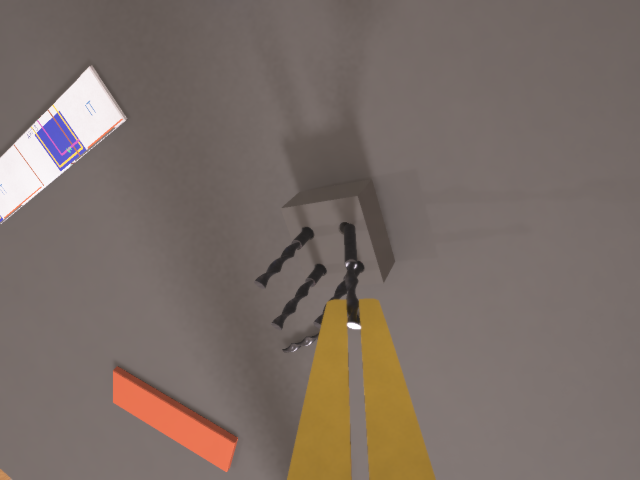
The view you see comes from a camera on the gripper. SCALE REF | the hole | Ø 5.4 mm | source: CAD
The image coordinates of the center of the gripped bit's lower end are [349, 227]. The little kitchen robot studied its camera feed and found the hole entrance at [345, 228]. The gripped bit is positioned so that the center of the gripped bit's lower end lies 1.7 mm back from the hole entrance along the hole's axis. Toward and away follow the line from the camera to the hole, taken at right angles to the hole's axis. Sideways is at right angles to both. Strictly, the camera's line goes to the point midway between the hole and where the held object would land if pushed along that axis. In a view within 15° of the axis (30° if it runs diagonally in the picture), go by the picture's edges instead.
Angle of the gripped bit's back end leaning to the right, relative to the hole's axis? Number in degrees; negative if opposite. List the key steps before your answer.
Leading end at [349, 227]
50 mm back along its center line: [353, 317]
If it were straight, that would be at [294, 298]
The difference has a component of 57.5 px to the right
At about 3.3 px/mm, that's 57.5 / 3.3 = 17.4 mm
Its back end leans asin(17.4 / 50) = 20° that way, so its leading end points to the left
Answer: 20
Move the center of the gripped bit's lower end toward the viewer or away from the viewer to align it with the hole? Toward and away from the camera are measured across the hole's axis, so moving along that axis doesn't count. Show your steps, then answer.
Leading end at [349, 227], hole at [345, 228]
Gap along the axis ≈ 1.7 mm
Pushed straight in, it lands at [351, 226]
Its miss has a component of 5.4 px toward the viewer
Scale that way ≈ 2.11 px/mm
Offset = 5.4 / 2.11 = 2.6 mm
Answer: Away
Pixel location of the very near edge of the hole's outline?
[348, 223]
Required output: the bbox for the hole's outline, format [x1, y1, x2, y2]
[339, 222, 351, 234]
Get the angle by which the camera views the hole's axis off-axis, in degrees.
34°
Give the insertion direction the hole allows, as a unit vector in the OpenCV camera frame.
[0.39, -0.44, 0.81]
